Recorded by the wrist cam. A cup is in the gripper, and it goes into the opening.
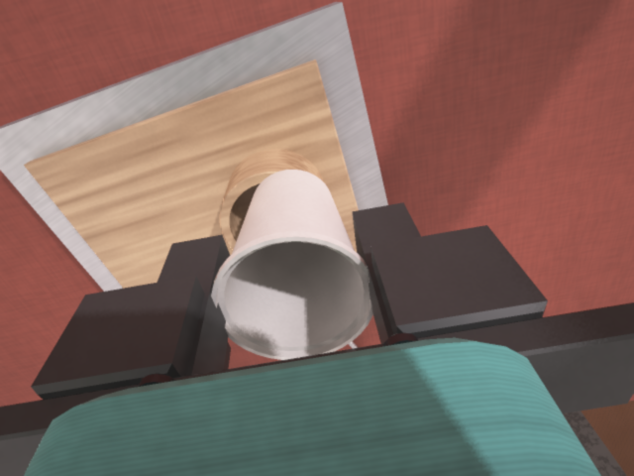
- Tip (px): (292, 207)
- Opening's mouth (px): (276, 224)
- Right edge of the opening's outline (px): (321, 224)
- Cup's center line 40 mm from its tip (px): (294, 287)
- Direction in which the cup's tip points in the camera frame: [-0.07, -0.55, 0.83]
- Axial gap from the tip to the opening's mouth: 0.2 mm
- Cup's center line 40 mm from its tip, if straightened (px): (295, 287)
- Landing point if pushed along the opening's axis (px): (292, 207)

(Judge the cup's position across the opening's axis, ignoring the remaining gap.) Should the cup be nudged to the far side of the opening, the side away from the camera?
Yes

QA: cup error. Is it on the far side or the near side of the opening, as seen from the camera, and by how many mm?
Near side, 6.4 mm

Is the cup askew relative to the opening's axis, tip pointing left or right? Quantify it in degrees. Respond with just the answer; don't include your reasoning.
0°
